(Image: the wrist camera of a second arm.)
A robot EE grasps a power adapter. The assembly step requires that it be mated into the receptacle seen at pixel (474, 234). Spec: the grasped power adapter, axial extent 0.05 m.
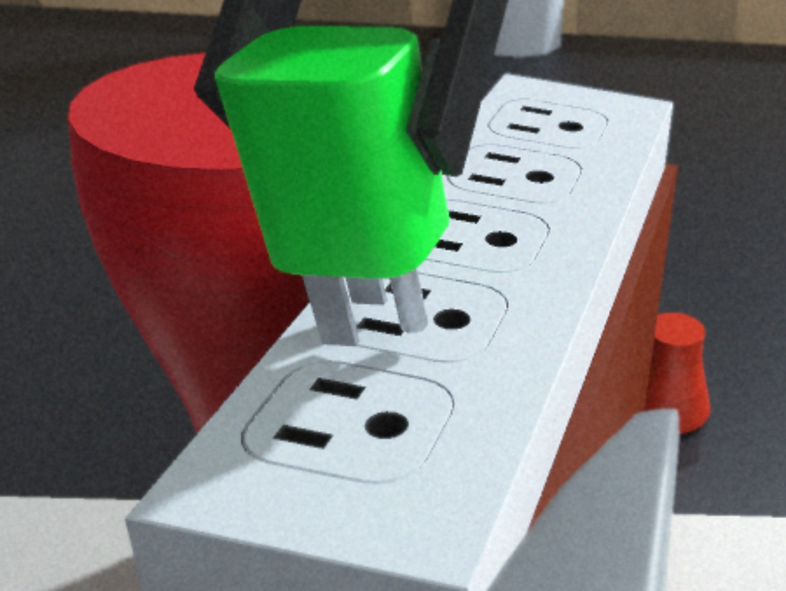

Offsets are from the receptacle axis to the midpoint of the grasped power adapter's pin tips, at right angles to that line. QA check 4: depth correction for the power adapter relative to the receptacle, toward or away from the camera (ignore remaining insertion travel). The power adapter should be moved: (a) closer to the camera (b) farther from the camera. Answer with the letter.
b

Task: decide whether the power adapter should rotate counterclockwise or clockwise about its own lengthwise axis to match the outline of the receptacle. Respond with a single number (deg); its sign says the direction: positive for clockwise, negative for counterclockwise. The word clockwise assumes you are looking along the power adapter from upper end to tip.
0

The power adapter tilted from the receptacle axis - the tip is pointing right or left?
Right

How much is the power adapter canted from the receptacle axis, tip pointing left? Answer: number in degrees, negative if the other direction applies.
-9

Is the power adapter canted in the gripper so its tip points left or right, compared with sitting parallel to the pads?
Right

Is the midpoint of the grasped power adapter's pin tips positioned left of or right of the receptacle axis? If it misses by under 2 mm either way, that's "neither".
Left

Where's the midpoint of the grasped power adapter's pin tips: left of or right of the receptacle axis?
Left

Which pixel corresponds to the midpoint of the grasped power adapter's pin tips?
(383, 325)

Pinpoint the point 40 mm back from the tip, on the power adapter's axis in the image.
(332, 112)

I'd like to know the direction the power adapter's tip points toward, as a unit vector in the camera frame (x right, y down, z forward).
[0.04, 0.82, 0.58]

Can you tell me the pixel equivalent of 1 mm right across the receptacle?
4.8

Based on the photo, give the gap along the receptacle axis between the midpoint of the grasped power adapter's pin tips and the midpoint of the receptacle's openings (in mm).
3.2 mm

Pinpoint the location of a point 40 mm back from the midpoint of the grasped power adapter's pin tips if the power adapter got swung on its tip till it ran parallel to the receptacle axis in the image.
(374, 111)

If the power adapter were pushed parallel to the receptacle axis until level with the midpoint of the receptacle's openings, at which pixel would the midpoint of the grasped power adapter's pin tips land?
(384, 339)
